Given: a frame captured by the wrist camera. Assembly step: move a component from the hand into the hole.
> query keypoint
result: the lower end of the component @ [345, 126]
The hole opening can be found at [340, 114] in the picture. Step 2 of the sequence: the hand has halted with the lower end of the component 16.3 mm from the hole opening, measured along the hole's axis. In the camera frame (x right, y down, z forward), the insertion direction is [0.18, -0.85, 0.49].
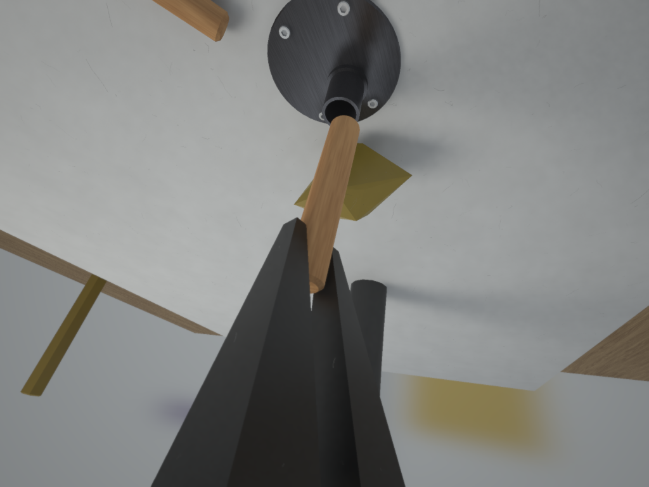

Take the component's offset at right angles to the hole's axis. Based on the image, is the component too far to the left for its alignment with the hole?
No

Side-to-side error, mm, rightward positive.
4 mm

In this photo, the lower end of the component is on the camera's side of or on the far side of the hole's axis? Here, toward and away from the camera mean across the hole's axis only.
camera's side

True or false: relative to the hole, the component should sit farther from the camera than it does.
True

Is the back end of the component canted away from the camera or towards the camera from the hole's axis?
towards

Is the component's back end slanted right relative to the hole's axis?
no

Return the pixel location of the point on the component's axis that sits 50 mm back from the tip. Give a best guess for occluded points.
[327, 192]

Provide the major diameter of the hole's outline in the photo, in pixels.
32 px

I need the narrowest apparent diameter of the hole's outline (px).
27 px

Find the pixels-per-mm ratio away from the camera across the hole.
1.4

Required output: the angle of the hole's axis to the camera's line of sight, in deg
38°

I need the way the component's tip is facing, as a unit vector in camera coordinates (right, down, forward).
[0.21, -0.83, 0.53]

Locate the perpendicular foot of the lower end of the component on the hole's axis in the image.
[336, 132]

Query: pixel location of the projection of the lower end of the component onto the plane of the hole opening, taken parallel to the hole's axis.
[349, 108]
